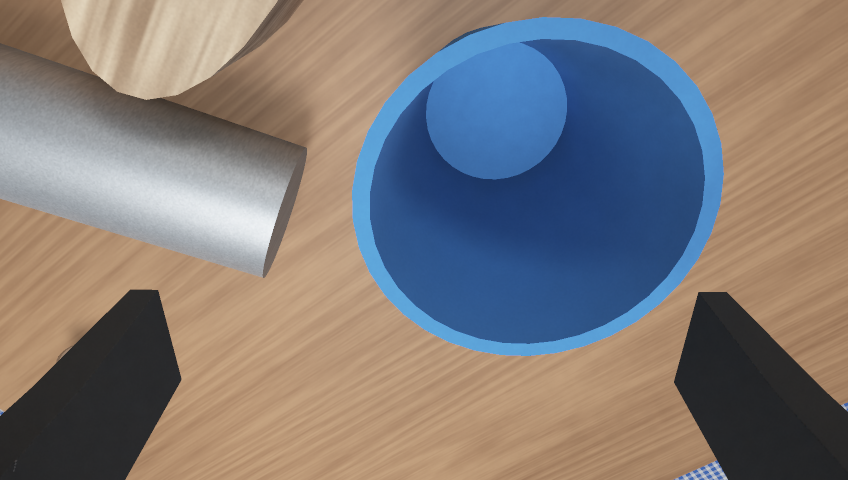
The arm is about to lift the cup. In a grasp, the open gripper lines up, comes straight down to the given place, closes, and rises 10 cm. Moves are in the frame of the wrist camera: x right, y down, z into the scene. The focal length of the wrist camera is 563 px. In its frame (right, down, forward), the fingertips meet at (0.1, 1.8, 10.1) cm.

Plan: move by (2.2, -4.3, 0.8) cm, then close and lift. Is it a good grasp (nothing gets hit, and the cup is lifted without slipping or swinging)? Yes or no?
Yes

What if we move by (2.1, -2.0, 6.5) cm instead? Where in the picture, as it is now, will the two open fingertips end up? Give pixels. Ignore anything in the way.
(341, 230) and (654, 231)

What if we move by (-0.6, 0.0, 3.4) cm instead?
(208, 312) and (594, 314)

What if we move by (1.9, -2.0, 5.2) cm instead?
(327, 230) and (666, 231)
